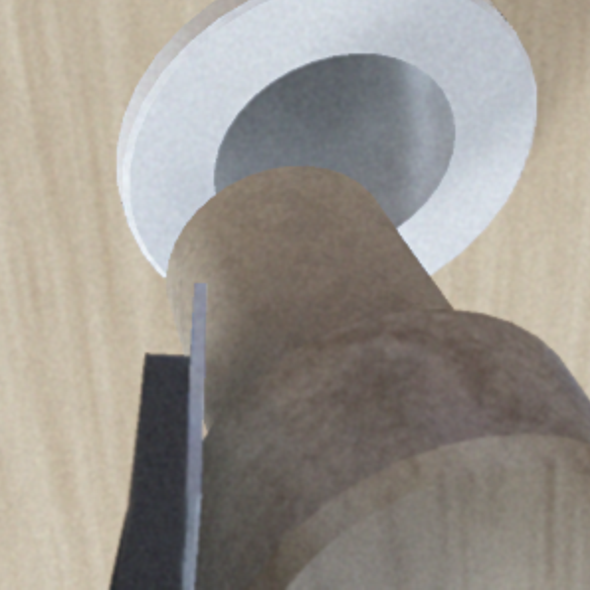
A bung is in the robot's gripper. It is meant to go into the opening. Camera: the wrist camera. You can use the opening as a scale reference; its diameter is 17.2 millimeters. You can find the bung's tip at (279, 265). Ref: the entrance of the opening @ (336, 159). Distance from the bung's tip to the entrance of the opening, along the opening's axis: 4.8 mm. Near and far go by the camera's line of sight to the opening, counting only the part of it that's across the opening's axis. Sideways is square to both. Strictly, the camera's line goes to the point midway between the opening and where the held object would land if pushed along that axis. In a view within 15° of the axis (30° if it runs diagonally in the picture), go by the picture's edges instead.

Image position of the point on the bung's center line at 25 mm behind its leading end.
(420, 553)

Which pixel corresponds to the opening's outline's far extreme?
(372, 242)

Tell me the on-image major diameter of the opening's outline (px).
252 px

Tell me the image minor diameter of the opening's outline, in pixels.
189 px

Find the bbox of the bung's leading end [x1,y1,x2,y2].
[165, 166, 389, 358]

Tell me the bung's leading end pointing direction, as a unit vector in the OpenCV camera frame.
[-0.24, -0.43, 0.87]

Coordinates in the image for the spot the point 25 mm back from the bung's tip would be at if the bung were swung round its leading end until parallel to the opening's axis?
(410, 583)

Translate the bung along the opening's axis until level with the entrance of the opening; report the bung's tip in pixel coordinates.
(260, 219)

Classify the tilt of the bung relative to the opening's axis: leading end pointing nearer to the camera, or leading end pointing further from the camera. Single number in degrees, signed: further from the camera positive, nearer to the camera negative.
+4.3

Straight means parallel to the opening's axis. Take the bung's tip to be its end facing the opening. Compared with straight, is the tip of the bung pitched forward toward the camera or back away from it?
The tip is pitched back away from the camera.

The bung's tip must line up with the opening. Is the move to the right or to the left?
right

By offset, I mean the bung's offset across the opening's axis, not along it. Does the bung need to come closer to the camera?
Yes.

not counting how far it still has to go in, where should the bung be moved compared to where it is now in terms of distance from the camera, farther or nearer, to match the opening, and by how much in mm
nearer, 2 mm

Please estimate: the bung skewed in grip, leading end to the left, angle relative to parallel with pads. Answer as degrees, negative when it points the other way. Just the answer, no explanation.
+15.3
